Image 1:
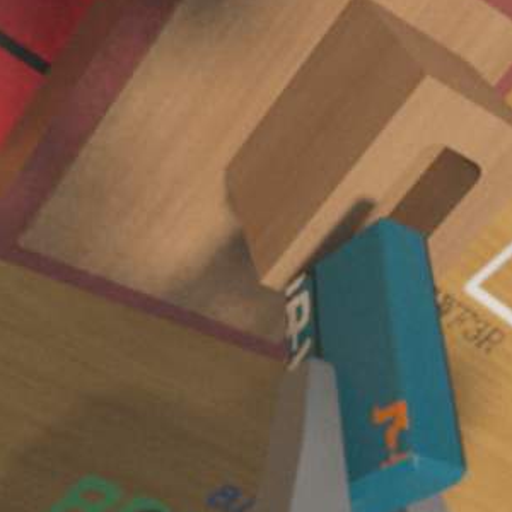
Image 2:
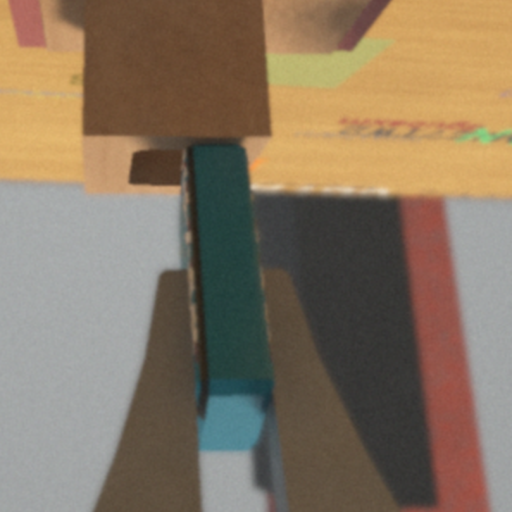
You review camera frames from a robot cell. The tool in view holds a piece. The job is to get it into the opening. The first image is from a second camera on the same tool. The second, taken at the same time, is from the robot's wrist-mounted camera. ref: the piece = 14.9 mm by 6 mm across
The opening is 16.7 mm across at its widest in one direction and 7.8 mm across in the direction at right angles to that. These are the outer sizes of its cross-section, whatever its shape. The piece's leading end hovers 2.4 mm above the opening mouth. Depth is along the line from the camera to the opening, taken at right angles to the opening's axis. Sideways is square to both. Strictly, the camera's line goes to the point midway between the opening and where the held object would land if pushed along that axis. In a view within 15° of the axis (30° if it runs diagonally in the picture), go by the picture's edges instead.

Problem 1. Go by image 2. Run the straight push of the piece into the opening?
No. Tilt the piece's back end 20° away from the viewer, pivoting on its tip. Roll it 2° clockwise, as seen from its back end. Move the piece 4.4 mm to the left and 4.8 mm away from the viewer. Then slide it straight in.
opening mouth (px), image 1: (406, 217)
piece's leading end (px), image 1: (352, 257)
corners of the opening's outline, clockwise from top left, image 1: (431, 137), (488, 169), (384, 290), (326, 264)
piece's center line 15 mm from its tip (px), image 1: (368, 408)
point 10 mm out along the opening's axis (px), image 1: (447, 284)
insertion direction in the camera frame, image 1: [-0.21, -0.48, 0.85]
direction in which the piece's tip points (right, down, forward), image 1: [-0.01, -0.72, 0.70]
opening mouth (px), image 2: (166, 169)
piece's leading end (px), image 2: (210, 181)
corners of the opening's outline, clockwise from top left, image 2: (132, 149), (213, 149), (195, 186), (127, 185)
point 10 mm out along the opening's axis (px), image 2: (168, 267)
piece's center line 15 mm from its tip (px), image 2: (222, 331)
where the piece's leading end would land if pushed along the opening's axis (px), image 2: (209, 157)
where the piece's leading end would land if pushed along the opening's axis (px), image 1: (345, 241)

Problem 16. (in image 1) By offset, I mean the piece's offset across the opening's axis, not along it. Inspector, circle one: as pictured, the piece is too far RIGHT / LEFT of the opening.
Left

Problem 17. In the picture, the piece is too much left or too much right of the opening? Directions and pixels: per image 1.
Too much left

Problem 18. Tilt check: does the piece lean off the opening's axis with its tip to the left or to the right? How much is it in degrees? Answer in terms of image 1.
right, 17°

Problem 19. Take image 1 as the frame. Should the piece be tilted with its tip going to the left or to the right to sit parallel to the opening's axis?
left
